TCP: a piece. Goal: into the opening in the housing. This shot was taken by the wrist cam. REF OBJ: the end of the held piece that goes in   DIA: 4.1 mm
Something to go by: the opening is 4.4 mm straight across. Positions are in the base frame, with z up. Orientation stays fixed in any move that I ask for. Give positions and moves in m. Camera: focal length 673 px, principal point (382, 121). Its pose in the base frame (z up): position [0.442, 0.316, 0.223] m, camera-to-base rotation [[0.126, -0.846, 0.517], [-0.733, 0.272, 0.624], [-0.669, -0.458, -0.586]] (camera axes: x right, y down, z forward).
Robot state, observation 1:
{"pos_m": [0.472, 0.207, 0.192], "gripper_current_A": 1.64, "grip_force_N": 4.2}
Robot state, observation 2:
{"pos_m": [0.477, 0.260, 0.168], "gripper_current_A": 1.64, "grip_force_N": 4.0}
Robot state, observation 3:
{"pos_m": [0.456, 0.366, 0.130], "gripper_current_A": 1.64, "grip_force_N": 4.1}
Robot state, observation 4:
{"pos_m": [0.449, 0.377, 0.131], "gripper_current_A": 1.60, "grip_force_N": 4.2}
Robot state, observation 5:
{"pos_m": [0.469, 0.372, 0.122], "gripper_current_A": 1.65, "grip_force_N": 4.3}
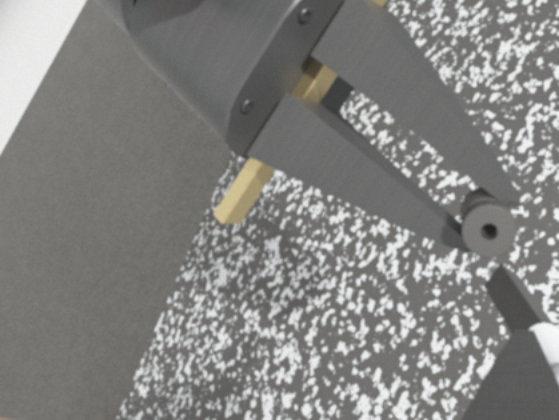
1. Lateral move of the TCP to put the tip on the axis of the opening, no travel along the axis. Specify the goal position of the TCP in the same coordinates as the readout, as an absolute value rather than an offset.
[0.471, 0.371, 0.124]
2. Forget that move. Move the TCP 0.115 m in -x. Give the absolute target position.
[0.354, 0.372, 0.122]
